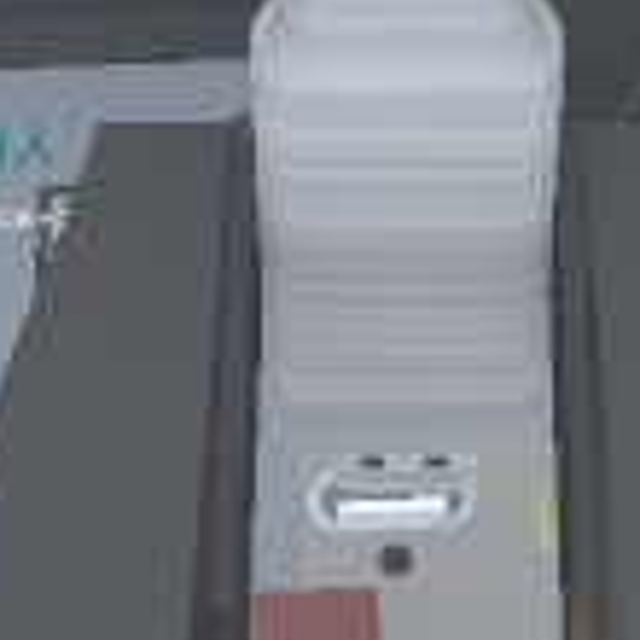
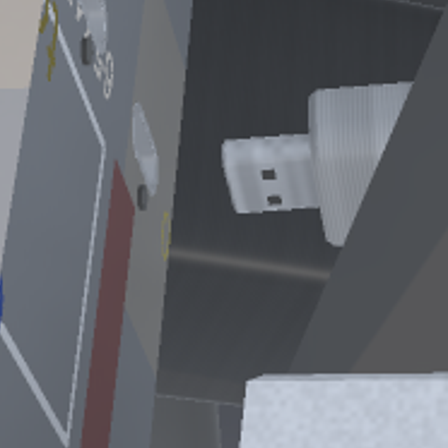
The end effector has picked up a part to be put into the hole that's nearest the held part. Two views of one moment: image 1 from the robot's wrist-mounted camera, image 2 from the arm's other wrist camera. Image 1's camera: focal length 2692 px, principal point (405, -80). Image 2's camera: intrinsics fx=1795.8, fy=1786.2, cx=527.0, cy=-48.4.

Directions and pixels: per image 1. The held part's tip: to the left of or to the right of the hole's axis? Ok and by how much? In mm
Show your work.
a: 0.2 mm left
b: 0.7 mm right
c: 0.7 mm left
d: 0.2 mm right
Tip at (404, 476), hole at (392, 498)
Gap along the axis ≈ 6.7 mm
Pushed straight in, it lands at (404, 534)
Its miss has a component of 11.9 px to the right
Scale that way ≈ 16.45 px/mm
Offset = 11.9 / 16.45 = 0.7 mm
Final answer: b

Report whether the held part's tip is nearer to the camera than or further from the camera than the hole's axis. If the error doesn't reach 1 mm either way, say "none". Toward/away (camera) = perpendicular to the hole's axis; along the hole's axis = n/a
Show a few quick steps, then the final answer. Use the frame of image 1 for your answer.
Image 1: tip at (404, 476), hole at (392, 498)
Image 2: tip at (229, 177), hole at (145, 149)
Let g be the gap along the axis, d the offset away from image 1's camera, and s the offset to the right in image 1
s ≈ 0.7 mm
In image 1 it looks 1.2 mm out along the axis: 0.51 g + 0.86 d = 1.2
In image 2 it looks 6.4 mm out along the axis: 0.98 g + 0.12 d + 0.17 s = 6.4
Solving: g = 6.7 mm, d = -2.6 mm
Final answer: Nearer

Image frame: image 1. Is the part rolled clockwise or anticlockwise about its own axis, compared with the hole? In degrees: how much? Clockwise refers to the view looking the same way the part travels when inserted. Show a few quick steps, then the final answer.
Across its tip, its midline runs from (334, 476) to (474, 477)
Matched to the hole, that would run from (334, 479) to (473, 474)
So it's rolled about 3° clockwise
Final answer: Clockwise, 3°

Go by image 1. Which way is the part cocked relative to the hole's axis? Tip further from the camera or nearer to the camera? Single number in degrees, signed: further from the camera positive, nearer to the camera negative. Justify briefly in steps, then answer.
If it were straight, the part would be seen about 31° from end-on
It's seen about 34° from end-on
Its rear end leans 34 - 31 = 3° further from the camera, so its tip points nearer to the camera
Final answer: -3
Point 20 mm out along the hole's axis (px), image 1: (391, 312)
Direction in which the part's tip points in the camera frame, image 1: [0.00, 0.72, 0.70]
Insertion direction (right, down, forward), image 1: [0.00, 0.68, 0.74]
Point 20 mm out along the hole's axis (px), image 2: (398, 139)
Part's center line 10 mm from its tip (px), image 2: (357, 166)
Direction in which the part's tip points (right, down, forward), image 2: [-1.00, 0.08, -0.05]
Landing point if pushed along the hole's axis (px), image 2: (143, 181)

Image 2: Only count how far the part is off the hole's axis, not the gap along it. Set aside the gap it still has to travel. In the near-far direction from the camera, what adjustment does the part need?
Move it farther from the camera.

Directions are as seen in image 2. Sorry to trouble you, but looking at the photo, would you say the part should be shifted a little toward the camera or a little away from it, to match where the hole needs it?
away
